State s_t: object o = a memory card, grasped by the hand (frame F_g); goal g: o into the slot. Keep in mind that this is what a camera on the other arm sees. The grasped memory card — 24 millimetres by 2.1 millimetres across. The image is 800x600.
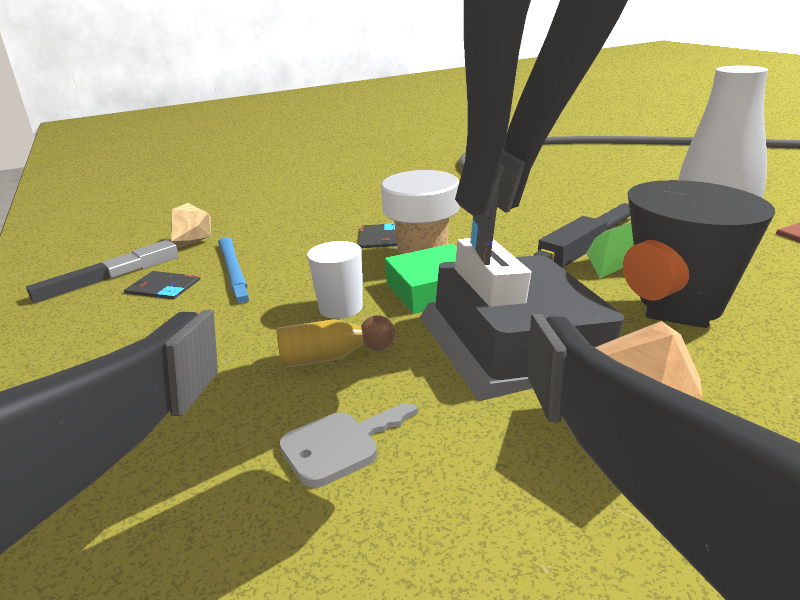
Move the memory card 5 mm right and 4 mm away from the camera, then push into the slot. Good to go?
Not yet. Turn the memory card 9 degrees counterclockwise, as seen from its back end. Then make that move, and guide it straight in.
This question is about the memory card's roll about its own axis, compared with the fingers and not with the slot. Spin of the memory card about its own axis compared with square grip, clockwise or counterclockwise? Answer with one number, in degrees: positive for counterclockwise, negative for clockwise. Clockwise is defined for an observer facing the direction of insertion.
-30
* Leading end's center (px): (479, 253)
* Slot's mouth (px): (492, 254)
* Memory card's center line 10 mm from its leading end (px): (482, 230)
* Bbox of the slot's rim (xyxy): [476, 242, 510, 266]
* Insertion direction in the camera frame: [-0.05, 0.90, 0.44]
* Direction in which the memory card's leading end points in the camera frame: [-0.05, 0.90, 0.44]
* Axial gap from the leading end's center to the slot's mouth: 1 mm
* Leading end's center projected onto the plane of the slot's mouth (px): (479, 256)
